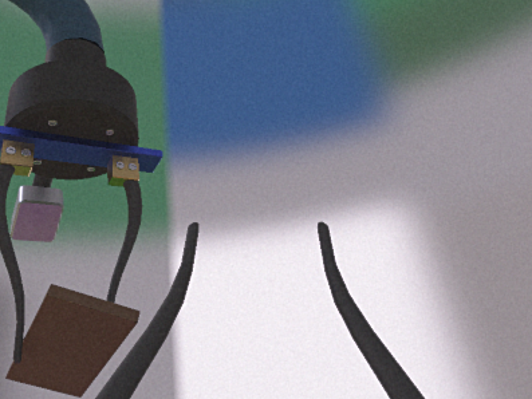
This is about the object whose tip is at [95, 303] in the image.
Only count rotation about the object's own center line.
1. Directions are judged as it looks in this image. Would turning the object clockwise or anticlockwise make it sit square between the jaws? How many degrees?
18 degrees anticlockwise
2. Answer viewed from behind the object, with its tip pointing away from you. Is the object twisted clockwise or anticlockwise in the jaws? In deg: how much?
18 degrees anticlockwise
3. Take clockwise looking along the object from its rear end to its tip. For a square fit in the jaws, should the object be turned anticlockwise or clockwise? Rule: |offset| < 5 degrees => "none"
clockwise
